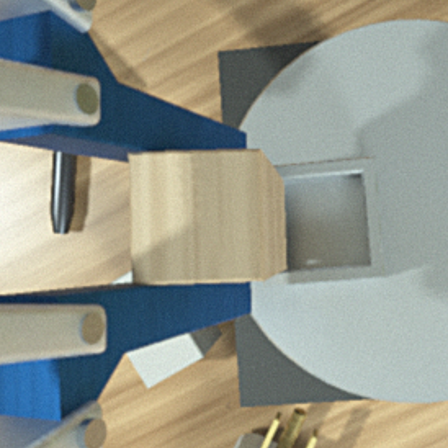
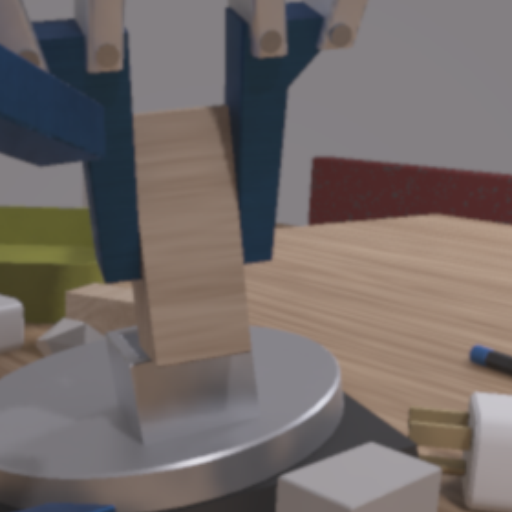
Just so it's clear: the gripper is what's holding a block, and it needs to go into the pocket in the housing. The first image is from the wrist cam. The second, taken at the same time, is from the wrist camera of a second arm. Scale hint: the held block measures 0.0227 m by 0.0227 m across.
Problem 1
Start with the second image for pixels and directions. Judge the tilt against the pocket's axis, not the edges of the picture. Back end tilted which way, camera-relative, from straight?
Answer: Away from the camera.
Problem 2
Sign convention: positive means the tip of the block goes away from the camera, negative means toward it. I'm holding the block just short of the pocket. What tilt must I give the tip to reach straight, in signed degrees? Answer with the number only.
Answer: 5
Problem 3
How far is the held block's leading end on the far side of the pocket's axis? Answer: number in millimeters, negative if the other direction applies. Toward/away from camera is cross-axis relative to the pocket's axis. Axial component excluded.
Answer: -19.5
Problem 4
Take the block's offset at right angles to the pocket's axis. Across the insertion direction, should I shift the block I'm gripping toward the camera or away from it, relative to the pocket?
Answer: I should shift it away from the camera.
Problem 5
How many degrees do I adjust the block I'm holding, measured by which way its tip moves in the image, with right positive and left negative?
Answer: 2°
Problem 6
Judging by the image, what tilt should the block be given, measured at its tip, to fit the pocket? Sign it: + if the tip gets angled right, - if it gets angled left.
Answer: 2°
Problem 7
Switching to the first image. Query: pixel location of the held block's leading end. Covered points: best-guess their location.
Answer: [241, 226]
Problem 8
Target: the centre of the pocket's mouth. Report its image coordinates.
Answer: [318, 221]
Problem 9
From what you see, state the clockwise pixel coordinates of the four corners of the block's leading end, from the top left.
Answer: [198, 185], [282, 183], [284, 267], [200, 269]
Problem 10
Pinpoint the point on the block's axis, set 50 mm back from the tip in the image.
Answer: [203, 218]
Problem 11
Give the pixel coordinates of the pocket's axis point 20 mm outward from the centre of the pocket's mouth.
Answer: [310, 214]
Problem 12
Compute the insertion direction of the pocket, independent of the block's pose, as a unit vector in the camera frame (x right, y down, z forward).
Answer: [0.08, 0.07, 0.99]
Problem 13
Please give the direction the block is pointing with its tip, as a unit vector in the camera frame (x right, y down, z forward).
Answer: [0.00, 0.02, 1.00]
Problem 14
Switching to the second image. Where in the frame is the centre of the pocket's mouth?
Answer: [174, 334]
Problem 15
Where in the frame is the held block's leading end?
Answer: [193, 349]
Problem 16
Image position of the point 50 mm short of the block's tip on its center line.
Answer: [170, 139]
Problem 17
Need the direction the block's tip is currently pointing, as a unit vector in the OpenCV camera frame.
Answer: [0.10, 0.97, 0.24]
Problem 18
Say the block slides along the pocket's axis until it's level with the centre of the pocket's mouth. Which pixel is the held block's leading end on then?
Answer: [194, 355]
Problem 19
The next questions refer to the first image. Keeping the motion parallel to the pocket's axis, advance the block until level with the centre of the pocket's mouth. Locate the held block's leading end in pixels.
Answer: [242, 226]
